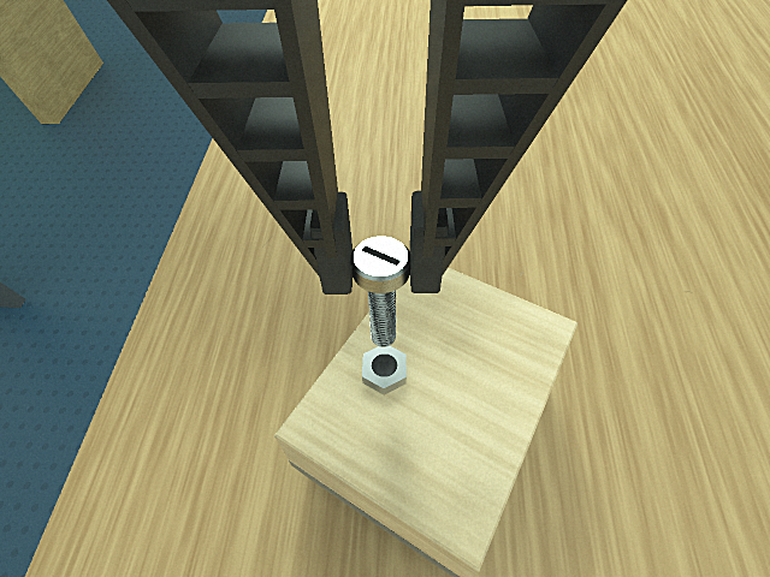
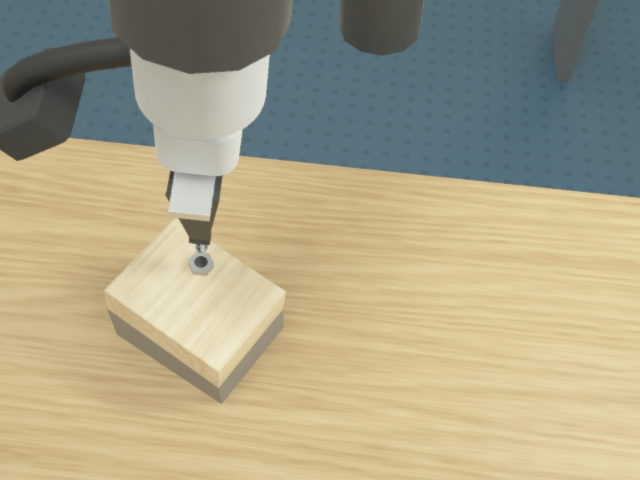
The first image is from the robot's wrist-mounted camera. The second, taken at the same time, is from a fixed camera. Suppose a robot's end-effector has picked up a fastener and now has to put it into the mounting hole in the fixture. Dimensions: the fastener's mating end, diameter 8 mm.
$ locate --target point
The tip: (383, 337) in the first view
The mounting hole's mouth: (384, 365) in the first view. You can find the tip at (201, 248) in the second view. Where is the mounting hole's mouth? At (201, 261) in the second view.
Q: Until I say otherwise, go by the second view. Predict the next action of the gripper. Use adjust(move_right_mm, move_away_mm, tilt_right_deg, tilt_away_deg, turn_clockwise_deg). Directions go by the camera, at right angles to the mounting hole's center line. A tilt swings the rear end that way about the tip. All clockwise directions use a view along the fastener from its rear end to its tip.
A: adjust(-0.3, 0.1, 0, 0, 0)
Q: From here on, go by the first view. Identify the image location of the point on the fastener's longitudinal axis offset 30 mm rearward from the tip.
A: (381, 276)
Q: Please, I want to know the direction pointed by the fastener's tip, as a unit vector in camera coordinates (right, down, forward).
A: [0.01, 0.63, 0.78]
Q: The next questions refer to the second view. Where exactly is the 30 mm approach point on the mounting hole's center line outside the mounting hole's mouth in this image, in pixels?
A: (200, 238)
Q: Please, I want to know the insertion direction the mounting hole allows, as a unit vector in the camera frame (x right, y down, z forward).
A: [-0.12, 0.52, 0.85]
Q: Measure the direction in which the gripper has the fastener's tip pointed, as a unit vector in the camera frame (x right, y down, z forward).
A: [-0.12, 0.52, 0.85]
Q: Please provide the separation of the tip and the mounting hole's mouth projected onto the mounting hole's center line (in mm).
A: 17.9 mm
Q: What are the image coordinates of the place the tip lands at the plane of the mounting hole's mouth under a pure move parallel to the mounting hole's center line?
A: (201, 261)
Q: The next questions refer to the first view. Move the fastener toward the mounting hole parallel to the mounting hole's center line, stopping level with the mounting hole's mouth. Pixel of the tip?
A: (384, 364)
